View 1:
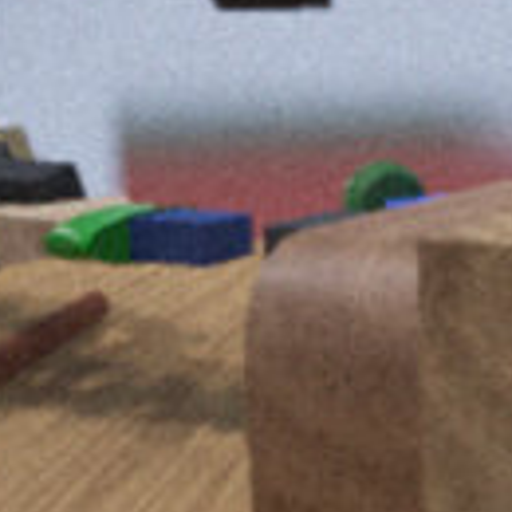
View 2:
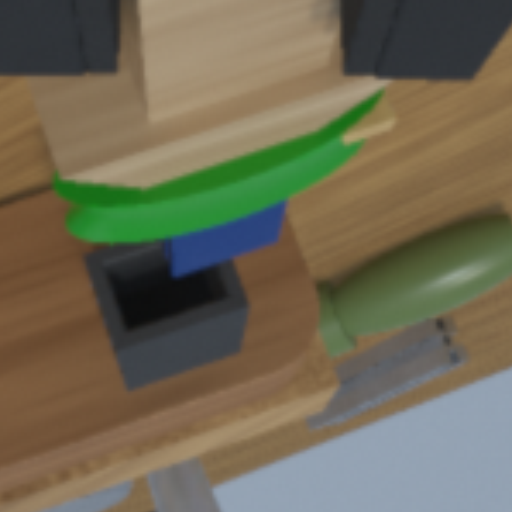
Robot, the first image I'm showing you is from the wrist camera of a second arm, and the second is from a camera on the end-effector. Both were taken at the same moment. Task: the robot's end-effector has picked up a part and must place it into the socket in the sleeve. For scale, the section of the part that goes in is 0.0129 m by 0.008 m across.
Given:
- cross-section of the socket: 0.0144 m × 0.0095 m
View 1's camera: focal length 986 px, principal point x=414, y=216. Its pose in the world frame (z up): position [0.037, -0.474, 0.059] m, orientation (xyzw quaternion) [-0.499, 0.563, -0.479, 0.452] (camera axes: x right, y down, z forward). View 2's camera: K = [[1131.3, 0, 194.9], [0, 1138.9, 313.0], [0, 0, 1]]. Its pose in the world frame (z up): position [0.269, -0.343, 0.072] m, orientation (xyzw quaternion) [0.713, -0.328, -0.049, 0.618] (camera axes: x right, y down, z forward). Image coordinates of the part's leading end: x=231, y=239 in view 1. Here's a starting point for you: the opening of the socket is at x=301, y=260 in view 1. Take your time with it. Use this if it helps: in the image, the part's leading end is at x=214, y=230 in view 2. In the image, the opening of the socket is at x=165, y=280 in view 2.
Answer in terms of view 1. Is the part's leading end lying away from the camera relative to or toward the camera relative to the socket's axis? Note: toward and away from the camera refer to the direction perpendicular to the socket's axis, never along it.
away
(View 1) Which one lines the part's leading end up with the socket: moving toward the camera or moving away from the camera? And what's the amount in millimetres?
toward, 5.5 mm
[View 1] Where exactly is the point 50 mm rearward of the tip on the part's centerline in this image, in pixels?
x=36, y=227
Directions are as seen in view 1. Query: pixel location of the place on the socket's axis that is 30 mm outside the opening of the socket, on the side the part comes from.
x=162, y=250
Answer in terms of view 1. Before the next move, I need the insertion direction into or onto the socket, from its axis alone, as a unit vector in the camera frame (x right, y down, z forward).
[0.87, 0.04, -0.49]
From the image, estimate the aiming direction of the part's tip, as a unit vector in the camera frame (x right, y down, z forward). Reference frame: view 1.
[0.87, 0.04, -0.49]
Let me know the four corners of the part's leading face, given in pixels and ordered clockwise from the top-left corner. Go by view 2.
x=154, y=218, x=251, y=185, x=274, y=243, x=175, y=276
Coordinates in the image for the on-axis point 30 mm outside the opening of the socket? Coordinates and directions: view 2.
x=160, y=203
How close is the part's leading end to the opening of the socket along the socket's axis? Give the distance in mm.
19.2 mm
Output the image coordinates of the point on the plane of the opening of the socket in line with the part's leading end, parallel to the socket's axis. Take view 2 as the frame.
x=211, y=276
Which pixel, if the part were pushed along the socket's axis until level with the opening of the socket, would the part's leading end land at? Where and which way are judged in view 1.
x=321, y=245
